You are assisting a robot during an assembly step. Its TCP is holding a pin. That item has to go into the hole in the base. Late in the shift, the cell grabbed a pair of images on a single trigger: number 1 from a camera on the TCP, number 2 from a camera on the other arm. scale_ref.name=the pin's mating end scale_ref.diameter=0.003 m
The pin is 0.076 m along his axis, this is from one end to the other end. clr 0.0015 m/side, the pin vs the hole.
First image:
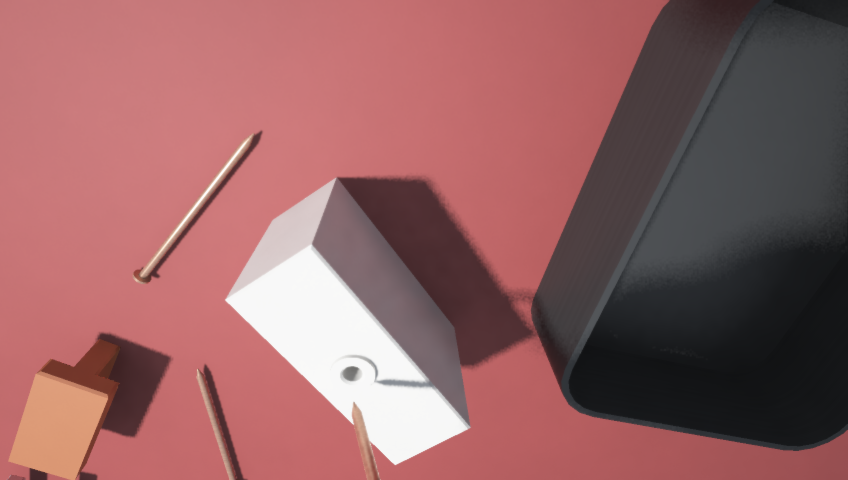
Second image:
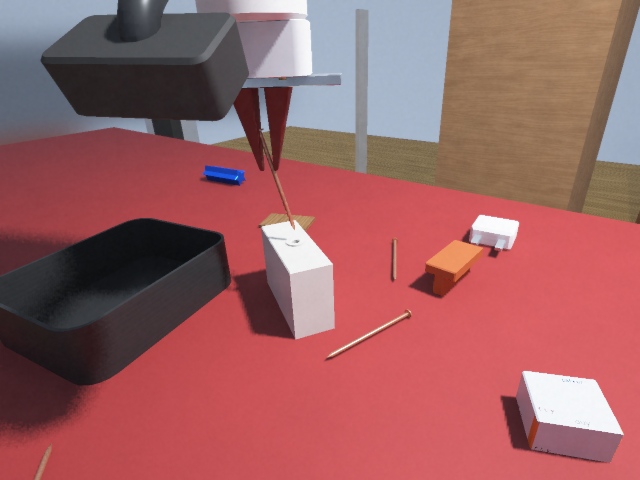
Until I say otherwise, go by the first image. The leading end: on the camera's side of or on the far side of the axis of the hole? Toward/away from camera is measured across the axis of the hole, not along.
Far side
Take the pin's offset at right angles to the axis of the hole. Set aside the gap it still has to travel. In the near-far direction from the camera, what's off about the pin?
It's too far from the camera.
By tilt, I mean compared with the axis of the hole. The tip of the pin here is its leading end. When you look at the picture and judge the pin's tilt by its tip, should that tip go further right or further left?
The tip should go further right.
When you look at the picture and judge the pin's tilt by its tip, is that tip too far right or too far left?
The tip is too far left.
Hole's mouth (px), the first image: (352, 375)
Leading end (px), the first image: (353, 401)
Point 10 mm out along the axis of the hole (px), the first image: (349, 400)
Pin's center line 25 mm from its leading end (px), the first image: (373, 477)
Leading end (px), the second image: (294, 230)
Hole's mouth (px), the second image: (295, 240)
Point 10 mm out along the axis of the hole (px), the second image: (294, 228)
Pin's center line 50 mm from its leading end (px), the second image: (271, 166)
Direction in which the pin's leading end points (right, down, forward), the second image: [0.30, 0.89, 0.34]
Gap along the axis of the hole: 7.2 mm
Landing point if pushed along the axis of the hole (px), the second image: (295, 238)
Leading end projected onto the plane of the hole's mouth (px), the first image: (355, 384)
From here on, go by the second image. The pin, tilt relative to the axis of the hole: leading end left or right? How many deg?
Right, 14°
